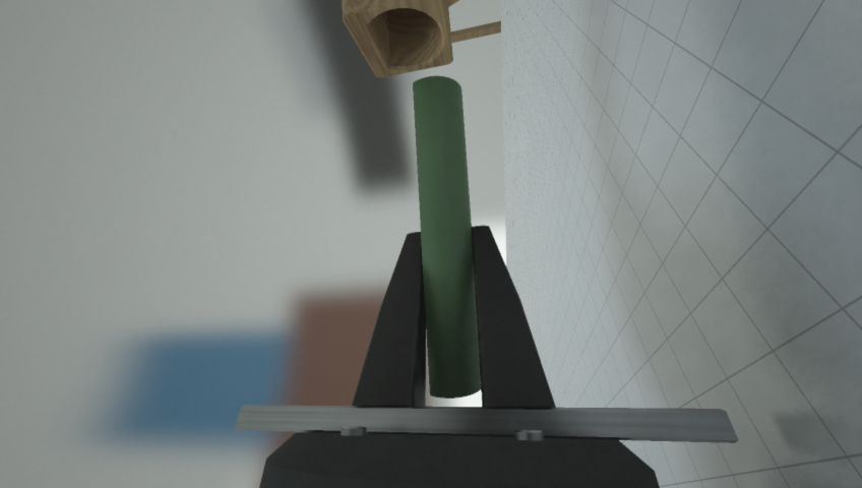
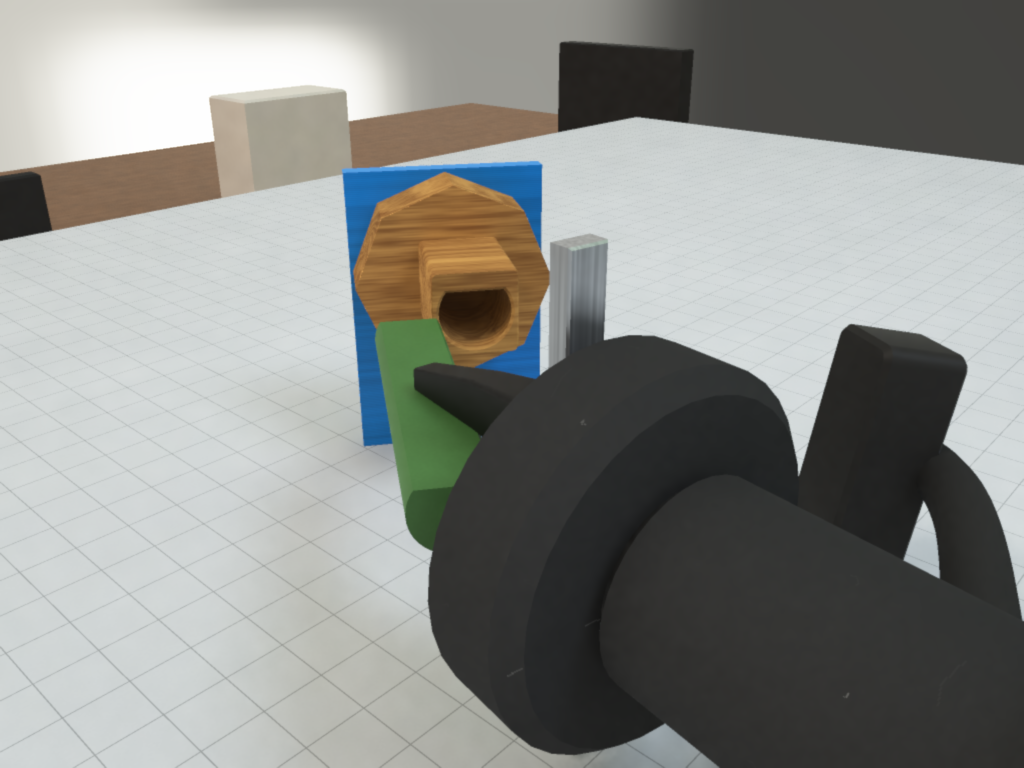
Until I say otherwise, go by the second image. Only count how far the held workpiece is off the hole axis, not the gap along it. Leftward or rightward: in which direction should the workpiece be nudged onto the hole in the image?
Rightward

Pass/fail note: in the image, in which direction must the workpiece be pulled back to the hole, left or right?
Right
